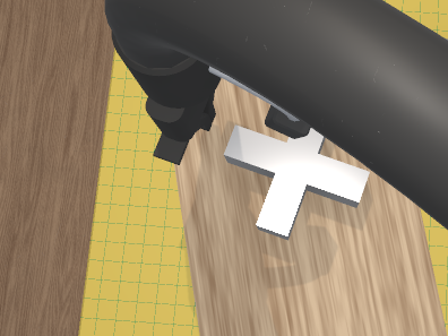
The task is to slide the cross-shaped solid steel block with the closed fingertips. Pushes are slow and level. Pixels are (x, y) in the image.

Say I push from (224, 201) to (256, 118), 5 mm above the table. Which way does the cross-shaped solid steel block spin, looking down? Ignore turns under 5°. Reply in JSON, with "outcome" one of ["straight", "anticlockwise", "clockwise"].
{"outcome": "clockwise"}
